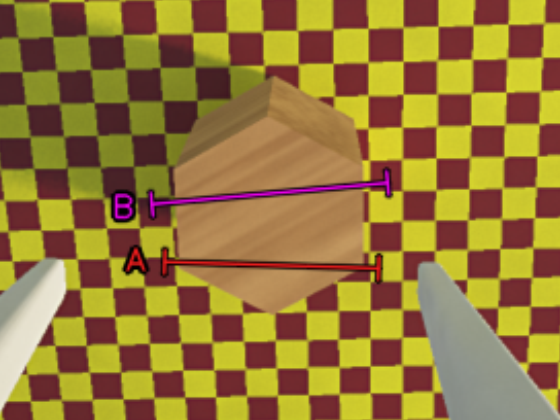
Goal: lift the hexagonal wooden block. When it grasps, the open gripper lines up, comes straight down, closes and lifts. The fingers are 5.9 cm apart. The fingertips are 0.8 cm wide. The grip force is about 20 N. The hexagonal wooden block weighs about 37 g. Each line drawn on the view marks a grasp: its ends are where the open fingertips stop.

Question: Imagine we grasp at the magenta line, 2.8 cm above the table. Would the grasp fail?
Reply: No.
